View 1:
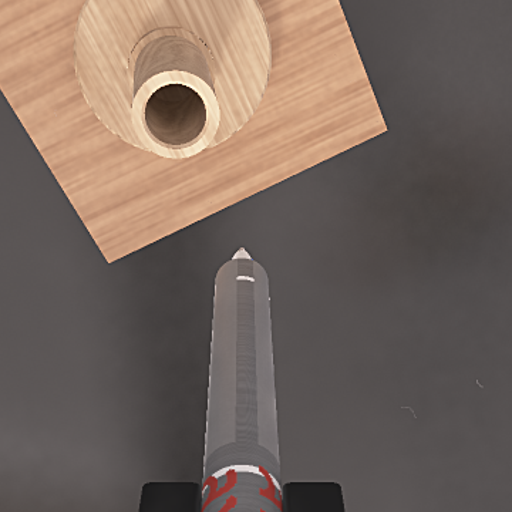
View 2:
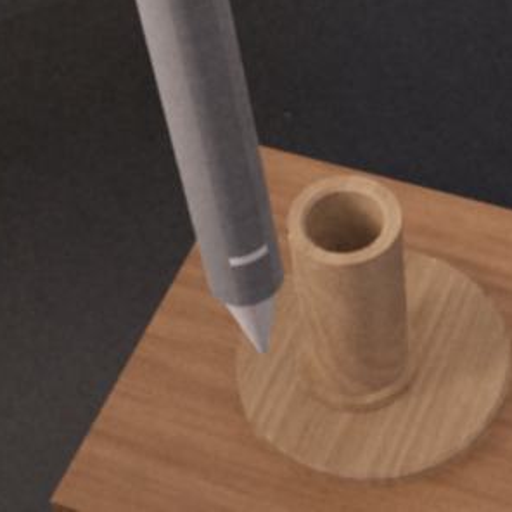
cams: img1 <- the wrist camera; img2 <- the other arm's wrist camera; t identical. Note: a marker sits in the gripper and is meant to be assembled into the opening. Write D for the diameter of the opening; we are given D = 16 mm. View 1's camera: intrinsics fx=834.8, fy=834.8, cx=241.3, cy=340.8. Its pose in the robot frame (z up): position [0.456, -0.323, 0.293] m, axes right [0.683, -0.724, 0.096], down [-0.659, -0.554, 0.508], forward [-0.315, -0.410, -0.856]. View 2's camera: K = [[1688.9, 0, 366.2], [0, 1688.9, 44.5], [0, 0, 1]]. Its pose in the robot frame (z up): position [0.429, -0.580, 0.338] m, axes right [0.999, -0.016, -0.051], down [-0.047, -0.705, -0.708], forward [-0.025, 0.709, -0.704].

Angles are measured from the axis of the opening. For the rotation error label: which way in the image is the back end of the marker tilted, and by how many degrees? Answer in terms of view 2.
Left, 3°

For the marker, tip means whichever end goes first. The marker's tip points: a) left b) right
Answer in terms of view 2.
b

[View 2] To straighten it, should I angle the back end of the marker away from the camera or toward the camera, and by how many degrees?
Toward the camera, 5 degrees

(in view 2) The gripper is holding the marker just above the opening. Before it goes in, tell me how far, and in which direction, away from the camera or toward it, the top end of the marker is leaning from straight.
5 degrees, away from the camera

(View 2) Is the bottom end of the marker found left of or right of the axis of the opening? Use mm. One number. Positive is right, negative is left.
-18.2

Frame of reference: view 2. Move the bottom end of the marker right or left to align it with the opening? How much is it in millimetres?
18.2 mm right

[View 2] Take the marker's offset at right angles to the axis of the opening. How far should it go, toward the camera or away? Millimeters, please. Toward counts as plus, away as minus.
-34.2 mm

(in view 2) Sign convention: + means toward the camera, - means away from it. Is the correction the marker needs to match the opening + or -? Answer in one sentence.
The correction is -.
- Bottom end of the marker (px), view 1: [241, 249]
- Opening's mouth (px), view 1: [175, 115]
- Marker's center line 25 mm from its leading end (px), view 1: [241, 290]
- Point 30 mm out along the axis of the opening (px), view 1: [179, 152]
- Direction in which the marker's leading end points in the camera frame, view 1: [0.00, -0.50, 0.87]
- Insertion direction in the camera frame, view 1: [-0.10, -0.51, 0.86]
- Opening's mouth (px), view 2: [344, 218]
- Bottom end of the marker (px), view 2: [263, 351]
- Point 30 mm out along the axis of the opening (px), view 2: [334, 116]
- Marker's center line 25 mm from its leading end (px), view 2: [242, 258]
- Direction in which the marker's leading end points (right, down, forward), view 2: [0.11, 0.76, 0.64]
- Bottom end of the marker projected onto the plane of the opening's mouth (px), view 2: [267, 374]
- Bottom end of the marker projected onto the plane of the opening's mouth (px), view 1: [239, 239]

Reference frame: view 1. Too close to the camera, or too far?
Too far.

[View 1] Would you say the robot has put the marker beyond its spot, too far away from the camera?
Yes
